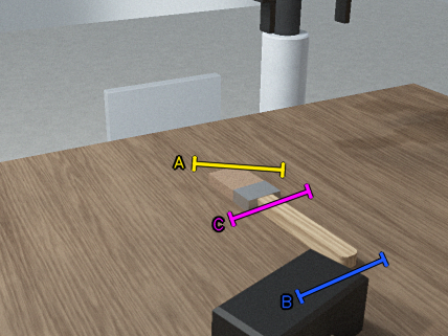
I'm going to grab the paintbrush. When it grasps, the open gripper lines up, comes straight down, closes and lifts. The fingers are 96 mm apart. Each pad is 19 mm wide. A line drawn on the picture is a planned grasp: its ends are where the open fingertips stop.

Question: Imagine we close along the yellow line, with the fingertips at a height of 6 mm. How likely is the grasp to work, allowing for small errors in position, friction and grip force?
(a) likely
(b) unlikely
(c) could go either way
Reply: b
